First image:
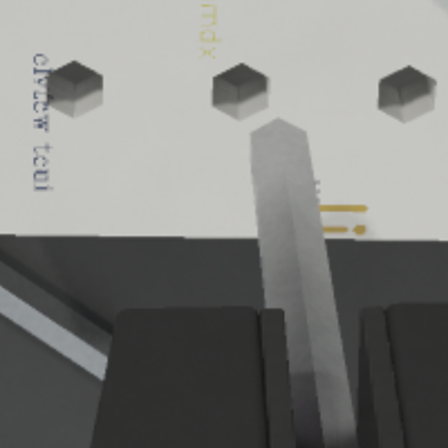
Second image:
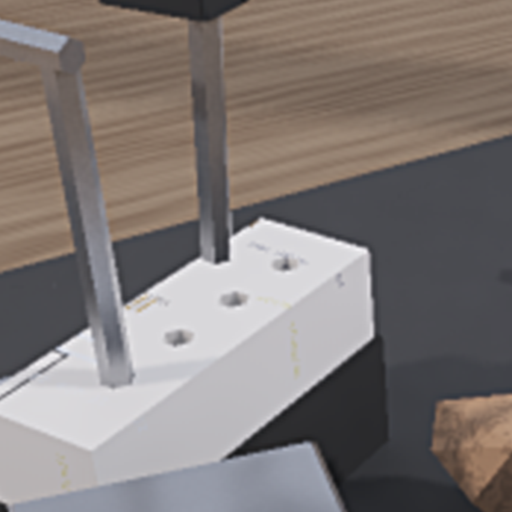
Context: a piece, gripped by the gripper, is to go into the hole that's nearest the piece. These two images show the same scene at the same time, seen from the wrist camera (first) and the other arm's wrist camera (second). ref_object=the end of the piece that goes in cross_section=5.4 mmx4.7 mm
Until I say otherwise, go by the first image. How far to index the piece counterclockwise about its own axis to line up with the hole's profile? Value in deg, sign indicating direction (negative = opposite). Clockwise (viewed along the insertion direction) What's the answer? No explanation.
-2
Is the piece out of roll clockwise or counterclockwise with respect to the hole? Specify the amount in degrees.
Counterclockwise, 2°
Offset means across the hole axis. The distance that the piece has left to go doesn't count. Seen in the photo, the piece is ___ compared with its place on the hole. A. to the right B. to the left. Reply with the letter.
A
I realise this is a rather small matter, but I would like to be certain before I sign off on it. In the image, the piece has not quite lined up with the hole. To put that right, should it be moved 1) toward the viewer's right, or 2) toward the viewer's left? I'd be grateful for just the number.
2
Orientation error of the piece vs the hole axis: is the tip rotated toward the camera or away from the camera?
Away
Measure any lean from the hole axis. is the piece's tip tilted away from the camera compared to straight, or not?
yes
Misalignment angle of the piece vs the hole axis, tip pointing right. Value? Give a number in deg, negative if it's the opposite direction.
-1
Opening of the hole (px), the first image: (240, 92)
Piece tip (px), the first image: (278, 145)
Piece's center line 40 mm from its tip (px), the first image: (311, 387)
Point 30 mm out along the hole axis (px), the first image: (255, 278)
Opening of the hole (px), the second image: (233, 299)
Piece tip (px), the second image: (217, 258)
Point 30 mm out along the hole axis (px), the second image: (213, 137)
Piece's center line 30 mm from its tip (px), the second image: (208, 92)
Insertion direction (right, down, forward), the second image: [-0.02, 0.82, 0.57]
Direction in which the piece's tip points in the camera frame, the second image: [-0.10, 0.79, 0.60]
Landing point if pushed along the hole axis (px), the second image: (223, 306)
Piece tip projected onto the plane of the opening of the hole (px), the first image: (272, 92)
